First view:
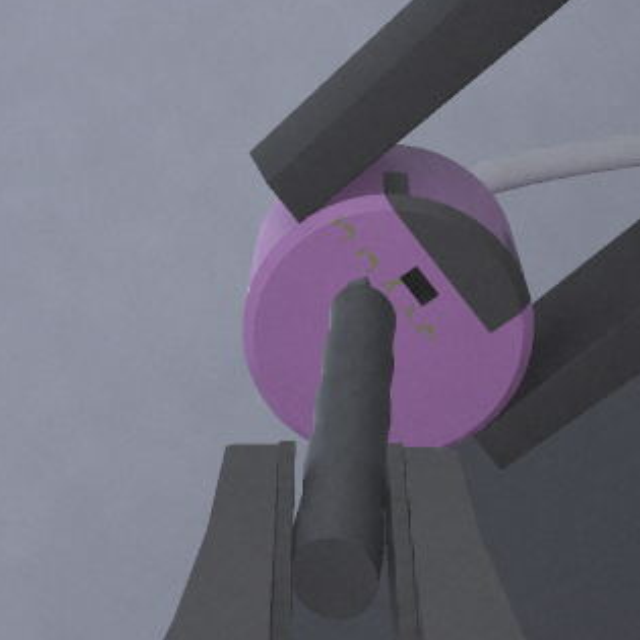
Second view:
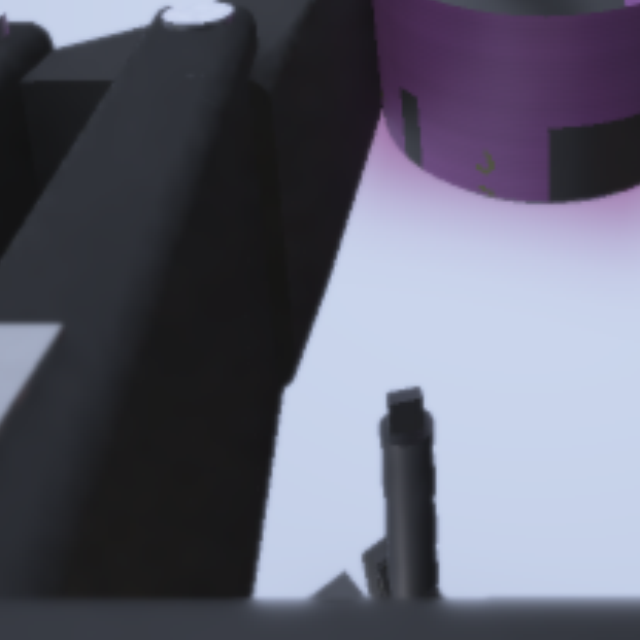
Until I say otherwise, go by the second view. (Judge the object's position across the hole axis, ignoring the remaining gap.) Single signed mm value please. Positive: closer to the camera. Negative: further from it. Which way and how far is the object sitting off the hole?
1

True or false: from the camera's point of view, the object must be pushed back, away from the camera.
True

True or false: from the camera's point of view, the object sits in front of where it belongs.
True

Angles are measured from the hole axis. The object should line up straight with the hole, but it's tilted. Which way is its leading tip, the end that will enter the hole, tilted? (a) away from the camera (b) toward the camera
b

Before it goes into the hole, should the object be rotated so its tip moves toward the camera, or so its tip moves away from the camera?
It should be rotated so its tip moves away from the camera.

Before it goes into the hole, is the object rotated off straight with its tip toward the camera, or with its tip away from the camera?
It's rotated with its tip toward the camera.

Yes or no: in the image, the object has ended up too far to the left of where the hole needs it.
Yes

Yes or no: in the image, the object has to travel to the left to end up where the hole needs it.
No

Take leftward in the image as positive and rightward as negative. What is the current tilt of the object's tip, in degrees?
-2°
